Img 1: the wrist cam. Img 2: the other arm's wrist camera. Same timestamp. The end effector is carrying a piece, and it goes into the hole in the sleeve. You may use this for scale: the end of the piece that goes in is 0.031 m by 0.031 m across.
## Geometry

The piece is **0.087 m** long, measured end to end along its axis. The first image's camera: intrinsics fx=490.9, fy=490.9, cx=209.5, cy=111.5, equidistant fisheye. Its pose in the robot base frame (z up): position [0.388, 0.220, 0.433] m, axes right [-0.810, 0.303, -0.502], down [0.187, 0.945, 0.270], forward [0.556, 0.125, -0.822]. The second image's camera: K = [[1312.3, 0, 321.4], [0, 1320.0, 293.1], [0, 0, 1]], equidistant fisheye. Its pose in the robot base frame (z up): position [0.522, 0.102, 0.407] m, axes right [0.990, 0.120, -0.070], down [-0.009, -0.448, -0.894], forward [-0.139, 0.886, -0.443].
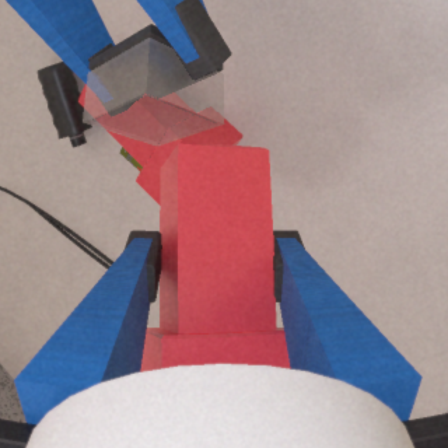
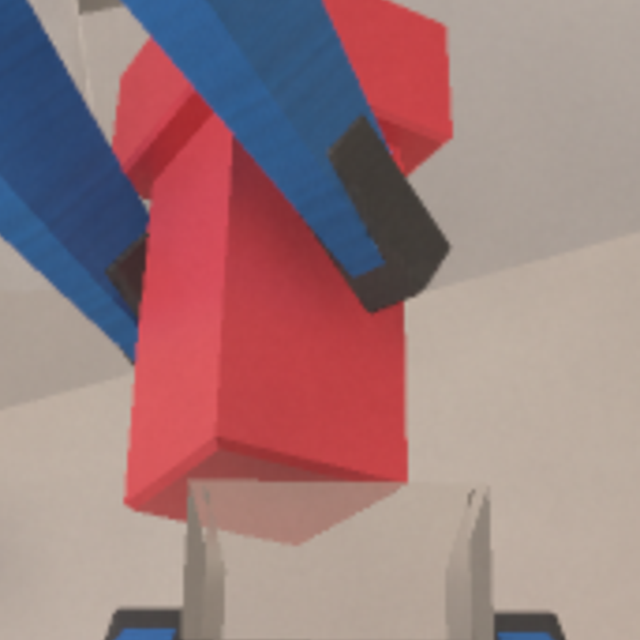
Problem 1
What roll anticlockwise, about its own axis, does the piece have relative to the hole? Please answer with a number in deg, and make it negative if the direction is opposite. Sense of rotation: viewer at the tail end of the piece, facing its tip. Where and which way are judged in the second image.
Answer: +31

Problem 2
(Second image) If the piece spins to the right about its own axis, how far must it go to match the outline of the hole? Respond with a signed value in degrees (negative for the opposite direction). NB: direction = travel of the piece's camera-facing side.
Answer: -31

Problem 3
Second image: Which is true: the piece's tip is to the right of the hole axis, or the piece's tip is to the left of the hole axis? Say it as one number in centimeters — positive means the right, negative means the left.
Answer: -1.06

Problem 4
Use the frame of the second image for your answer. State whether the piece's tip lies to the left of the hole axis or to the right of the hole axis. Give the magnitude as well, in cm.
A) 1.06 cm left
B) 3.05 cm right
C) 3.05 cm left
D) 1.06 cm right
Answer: A

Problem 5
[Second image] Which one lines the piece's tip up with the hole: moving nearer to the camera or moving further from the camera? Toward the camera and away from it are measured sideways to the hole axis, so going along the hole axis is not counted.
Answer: Nearer

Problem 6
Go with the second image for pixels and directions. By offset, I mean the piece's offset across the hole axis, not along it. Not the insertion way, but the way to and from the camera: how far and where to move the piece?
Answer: 18.8 mm closer to the camera

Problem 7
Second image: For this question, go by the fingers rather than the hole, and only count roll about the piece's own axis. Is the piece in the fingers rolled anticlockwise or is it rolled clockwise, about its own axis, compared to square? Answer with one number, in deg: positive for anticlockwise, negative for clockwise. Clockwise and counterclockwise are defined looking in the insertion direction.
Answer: -16
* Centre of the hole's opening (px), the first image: [152, 123]
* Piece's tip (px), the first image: [211, 156]
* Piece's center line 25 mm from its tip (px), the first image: [212, 227]
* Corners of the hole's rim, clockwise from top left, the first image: [91, 122], [147, 97], [215, 124], [156, 144]
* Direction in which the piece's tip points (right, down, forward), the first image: [-0.01, -0.93, 0.38]
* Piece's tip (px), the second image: [261, 502]
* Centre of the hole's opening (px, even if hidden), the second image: [337, 530]
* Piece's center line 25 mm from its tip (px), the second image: [266, 351]
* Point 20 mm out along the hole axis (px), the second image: [338, 390]
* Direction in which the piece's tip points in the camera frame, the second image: [-0.01, 0.87, -0.50]
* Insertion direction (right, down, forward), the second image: [-0.01, 0.88, -0.48]
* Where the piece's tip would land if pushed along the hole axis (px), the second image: [259, 569]
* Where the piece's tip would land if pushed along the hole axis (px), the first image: [211, 129]

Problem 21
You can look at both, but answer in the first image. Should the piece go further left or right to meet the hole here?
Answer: left

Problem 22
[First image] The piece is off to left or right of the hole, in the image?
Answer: Right
